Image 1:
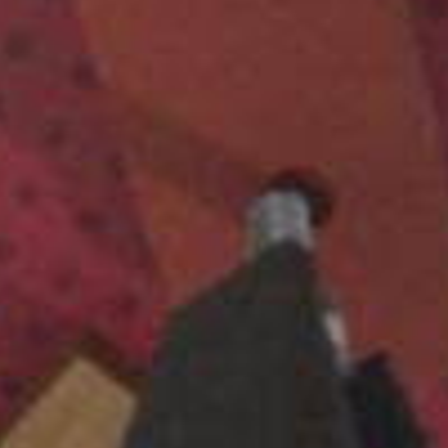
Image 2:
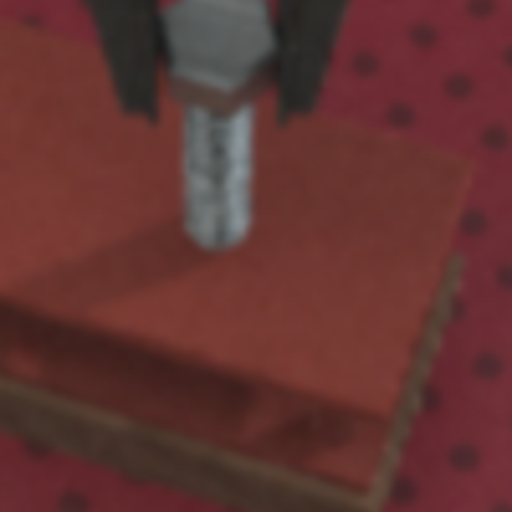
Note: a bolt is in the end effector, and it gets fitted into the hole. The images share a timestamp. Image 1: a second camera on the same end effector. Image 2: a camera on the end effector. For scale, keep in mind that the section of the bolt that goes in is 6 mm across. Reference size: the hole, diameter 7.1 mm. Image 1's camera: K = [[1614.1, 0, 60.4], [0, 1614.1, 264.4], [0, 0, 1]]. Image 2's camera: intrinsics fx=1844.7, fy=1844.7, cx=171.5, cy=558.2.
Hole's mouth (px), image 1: [297, 201]
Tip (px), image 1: [278, 219]
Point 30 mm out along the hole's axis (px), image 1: [309, 329]
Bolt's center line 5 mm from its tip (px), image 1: [279, 237]
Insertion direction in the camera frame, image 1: [0.10, -0.38, 0.92]
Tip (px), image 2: [217, 223]
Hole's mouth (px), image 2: [217, 210]
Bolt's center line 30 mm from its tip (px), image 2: [218, 44]
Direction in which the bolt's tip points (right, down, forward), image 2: [0.02, 0.31, 0.95]
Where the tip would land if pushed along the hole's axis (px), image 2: [217, 231]
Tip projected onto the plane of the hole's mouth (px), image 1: [278, 213]
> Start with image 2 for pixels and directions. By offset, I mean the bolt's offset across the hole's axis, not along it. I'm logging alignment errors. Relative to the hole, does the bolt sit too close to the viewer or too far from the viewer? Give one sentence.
It sits too close to the viewer.
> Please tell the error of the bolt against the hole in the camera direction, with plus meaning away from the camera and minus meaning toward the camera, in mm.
-2.3 mm
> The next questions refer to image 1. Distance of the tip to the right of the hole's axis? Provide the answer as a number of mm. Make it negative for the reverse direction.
-2.0
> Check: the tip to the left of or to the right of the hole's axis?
Left
